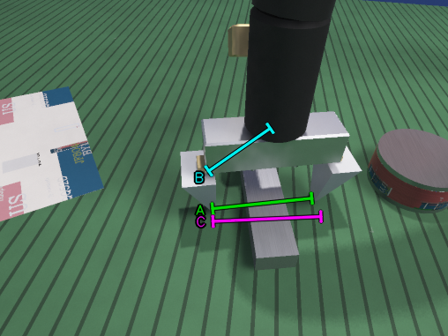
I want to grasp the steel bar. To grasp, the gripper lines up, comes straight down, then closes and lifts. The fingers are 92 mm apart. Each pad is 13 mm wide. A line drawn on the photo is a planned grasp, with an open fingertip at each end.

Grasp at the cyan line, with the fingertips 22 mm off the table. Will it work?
No.
